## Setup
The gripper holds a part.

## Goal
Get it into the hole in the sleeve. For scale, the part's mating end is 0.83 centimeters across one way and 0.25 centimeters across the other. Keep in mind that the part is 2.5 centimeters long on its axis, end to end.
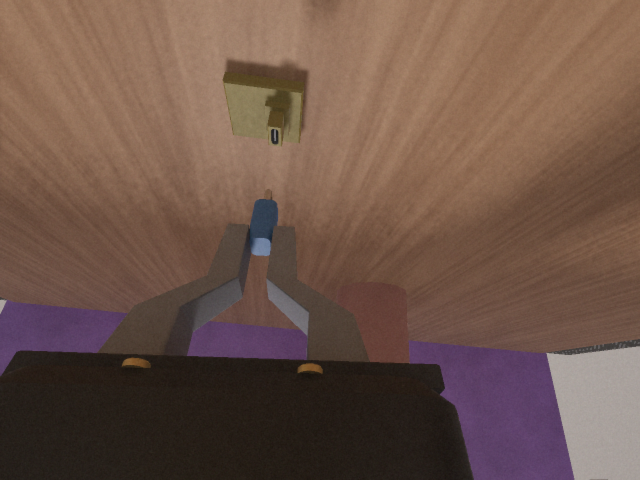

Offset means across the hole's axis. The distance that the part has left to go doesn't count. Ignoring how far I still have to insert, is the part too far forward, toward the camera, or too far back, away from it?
It's too far back.
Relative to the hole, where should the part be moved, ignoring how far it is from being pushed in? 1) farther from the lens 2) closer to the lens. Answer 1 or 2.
2
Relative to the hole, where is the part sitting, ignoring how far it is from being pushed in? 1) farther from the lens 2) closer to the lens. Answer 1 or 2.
1
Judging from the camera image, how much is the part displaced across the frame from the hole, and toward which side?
1.5 mm toward the right
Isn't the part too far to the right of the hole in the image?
Yes
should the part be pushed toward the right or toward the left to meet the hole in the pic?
toward the left
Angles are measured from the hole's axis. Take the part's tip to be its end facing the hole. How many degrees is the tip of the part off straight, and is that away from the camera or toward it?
16°, away from the camera
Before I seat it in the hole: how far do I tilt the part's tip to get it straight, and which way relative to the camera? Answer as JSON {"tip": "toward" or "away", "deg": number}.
{"tip": "toward", "deg": 16}
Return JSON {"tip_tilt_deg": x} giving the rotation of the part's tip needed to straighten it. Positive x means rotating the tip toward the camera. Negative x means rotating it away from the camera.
{"tip_tilt_deg": 16}
